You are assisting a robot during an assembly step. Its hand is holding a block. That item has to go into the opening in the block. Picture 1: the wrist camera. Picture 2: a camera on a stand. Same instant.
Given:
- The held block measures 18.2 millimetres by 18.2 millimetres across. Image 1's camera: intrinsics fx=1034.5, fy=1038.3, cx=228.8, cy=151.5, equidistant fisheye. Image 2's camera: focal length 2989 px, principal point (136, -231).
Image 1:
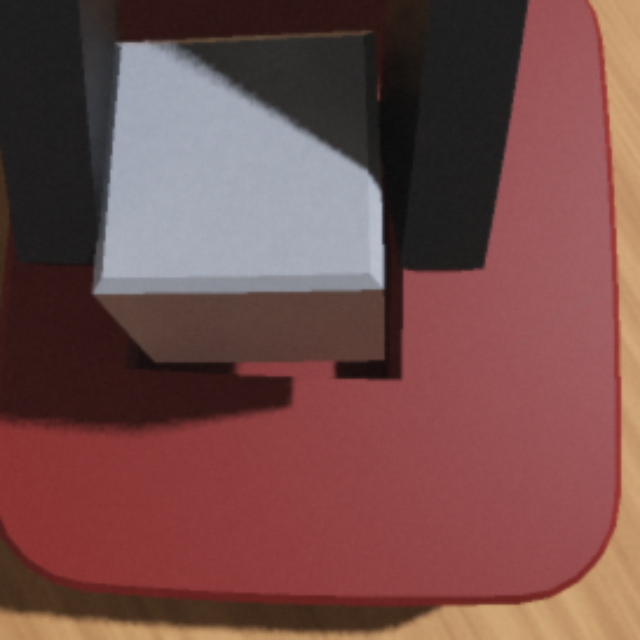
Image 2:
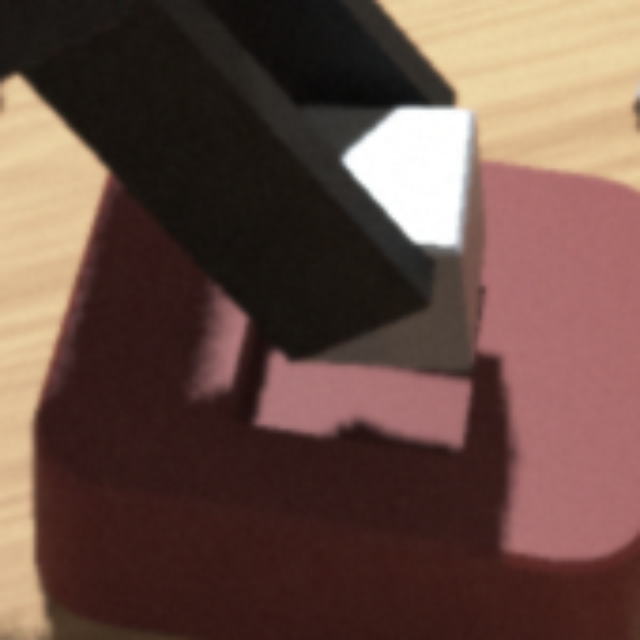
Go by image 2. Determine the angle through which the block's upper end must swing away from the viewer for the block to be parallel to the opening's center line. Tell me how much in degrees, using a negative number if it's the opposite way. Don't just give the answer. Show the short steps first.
If it were straight, the block would be seen about 45° from end-on
It's seen about 38° from end-on
Its upper end leans 45 - 38 = 7° toward the viewer, so its leading end points away from the viewer
Answer: 7
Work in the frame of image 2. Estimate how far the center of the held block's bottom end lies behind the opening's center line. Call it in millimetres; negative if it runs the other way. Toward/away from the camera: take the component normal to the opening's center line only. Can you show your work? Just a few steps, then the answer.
Image 2: leading end at (392, 299), opening at (357, 351)
Image 1: leading end at (271, 255), opening at (269, 240)
Let g be the gap along the axis, d the offset away from image 2's camera, and s the offset to the right in image 2
s ≈ 3.1 mm
In image 2 it looks 5.5 mm out along the axis: 0.69 g + 0.72 d - 0.01 s = 5.5
In image 1 it looks 0.3 mm across the axis (right is positive): 0.99 d + 0.13 s = 0.3
Solving: g = 8.1 mm, d = -0.1 mm
Answer: -0.1
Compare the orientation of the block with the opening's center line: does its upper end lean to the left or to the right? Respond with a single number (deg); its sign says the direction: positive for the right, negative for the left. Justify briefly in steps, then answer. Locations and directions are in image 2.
Leading end at (392, 299)
20 mm back along its center line: (376, 173)
If it were straight, that would be at (403, 156)
The difference has a component of 26.0 px to the left
At about 10.14 px/mm, that's 26.0 / 10.14 = 2.6 mm
Its upper end leans asin(2.6 / 20) = 7° that way, so its leading end points to the right
Answer: -7
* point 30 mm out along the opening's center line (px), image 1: (279, 131)
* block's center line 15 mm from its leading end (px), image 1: (247, 183)
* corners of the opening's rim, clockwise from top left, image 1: (144, 107), (403, 118), (401, 380), (125, 368)
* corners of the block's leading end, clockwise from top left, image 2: (321, 233), (478, 240), (465, 369), (302, 361)
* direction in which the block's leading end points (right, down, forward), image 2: [0.14, 0.74, 0.66]
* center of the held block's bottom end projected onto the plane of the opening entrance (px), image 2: (387, 355)
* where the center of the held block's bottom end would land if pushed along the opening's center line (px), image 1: (269, 275)
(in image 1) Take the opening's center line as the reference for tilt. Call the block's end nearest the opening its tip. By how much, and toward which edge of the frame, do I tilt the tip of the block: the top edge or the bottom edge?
7° toward the top edge
